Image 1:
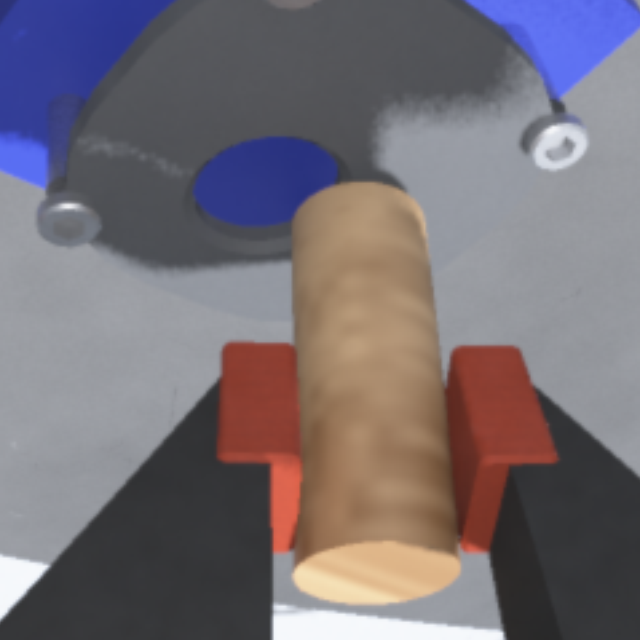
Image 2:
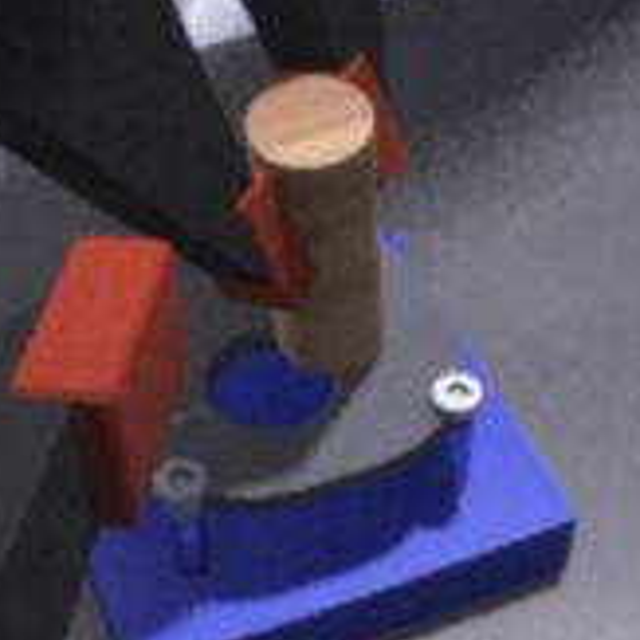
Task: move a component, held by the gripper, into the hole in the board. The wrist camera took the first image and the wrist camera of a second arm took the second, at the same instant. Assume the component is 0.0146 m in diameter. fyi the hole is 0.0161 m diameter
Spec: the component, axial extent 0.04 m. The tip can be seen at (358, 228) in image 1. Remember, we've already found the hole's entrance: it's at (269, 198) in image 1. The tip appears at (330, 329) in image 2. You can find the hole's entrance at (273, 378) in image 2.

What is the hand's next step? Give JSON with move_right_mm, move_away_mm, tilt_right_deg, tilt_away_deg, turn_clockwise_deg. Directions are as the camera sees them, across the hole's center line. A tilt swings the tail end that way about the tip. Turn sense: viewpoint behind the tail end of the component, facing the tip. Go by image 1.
{"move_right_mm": -8.7, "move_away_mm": -5.2, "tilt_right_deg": 8, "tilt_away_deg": 1, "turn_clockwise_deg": 0}

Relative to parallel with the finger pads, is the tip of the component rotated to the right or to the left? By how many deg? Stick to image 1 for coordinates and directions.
0.0 deg

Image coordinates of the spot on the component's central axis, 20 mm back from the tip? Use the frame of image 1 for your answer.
(368, 384)

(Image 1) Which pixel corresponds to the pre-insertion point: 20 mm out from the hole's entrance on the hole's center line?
(296, 352)

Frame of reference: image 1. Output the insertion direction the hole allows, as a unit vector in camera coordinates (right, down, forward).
[-0.08, -0.75, 0.66]

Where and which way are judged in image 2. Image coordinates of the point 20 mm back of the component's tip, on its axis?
(320, 233)

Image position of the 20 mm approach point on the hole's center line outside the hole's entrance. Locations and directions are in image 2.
(268, 270)

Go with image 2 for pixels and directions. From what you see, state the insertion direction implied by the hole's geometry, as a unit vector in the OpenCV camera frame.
[-0.05, 0.79, 0.61]

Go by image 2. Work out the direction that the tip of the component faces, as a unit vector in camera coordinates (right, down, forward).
[0.01, 0.71, 0.70]

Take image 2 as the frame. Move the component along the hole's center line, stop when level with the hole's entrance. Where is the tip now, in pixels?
(330, 341)

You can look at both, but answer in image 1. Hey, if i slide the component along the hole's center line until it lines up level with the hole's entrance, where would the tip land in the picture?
(354, 212)

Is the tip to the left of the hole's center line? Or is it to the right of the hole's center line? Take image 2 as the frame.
Right

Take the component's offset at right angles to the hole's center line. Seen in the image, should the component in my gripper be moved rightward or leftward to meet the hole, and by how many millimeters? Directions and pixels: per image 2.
Leftward, 7.8 mm
